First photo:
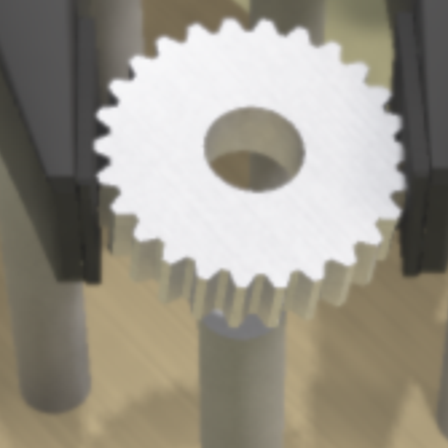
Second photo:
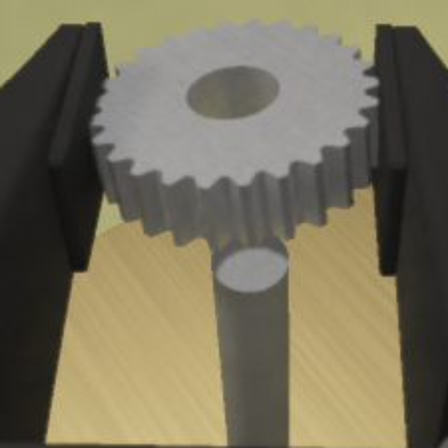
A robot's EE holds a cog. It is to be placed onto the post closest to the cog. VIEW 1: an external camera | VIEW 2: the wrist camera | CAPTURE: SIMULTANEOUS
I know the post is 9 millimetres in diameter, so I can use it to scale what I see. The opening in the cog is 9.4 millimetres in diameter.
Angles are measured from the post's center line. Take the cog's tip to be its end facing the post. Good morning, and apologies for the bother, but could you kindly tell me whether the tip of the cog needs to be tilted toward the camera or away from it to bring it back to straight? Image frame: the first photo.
Toward
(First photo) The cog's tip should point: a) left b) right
b
